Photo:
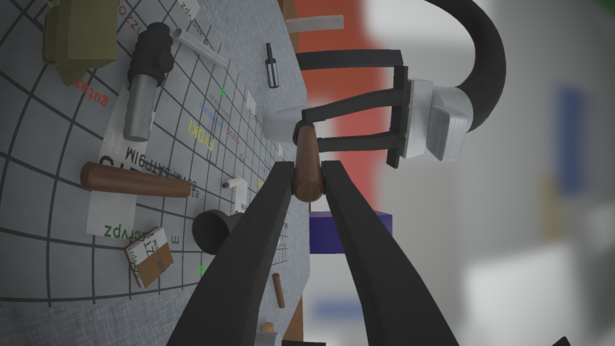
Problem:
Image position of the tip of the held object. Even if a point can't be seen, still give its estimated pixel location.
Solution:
(307, 133)

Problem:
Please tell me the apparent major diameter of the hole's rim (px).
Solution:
17

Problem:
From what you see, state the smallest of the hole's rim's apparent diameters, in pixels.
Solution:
16

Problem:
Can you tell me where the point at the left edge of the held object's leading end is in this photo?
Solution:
(300, 132)

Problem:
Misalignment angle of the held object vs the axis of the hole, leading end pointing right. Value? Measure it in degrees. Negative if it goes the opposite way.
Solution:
-2

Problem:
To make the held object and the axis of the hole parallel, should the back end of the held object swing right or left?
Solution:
Left

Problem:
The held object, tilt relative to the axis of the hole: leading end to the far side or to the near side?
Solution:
Far side

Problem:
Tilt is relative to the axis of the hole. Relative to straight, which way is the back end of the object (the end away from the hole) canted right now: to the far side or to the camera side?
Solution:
Camera side

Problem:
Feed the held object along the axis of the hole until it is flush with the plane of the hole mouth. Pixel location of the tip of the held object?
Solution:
(307, 132)

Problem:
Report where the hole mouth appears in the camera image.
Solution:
(303, 138)

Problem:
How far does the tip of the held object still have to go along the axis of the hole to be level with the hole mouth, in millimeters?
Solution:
2.7 mm

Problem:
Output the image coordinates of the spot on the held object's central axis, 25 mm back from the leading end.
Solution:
(307, 143)

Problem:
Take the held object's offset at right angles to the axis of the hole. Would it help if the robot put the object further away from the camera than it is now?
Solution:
Yes

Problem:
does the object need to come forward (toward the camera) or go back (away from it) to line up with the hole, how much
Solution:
back, 5.5 mm

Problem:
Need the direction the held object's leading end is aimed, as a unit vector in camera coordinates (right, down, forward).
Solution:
[-0.01, -0.44, 0.90]
